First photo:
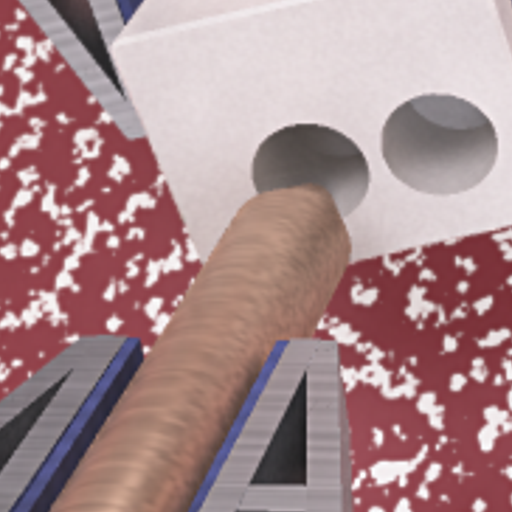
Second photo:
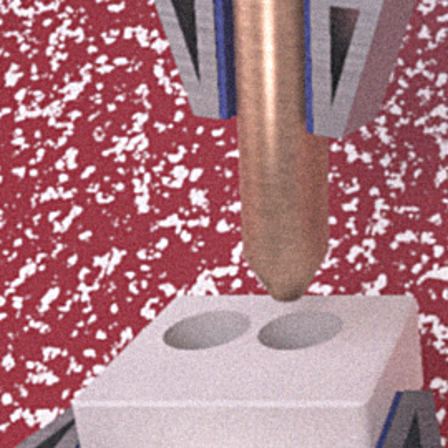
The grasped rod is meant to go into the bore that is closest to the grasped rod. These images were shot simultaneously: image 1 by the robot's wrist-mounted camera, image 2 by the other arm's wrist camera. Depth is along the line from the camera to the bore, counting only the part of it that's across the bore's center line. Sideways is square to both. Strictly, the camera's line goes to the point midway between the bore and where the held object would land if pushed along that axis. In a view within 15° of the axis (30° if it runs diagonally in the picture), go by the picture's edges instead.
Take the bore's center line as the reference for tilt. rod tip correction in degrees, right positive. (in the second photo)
4.6
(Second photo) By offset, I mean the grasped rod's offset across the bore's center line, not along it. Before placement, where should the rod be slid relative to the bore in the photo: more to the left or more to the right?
It should be slid more to the right.
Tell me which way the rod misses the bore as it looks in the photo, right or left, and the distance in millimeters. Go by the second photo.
Left, 1 millimeter
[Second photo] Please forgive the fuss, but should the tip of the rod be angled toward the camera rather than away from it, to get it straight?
Yes
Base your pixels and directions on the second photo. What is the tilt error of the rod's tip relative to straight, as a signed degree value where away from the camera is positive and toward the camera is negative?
+2.4°
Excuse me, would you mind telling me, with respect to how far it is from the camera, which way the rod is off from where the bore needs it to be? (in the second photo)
Too far from the camera
